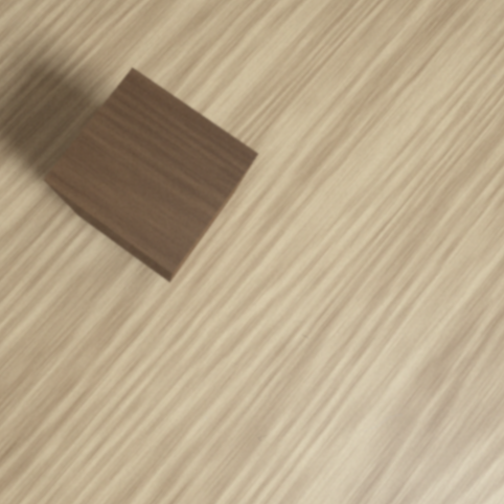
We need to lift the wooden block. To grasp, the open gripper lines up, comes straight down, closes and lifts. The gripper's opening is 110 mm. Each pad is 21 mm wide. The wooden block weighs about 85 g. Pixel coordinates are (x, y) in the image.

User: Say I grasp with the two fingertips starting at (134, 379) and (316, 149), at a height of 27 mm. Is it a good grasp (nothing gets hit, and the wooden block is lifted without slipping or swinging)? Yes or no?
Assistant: No
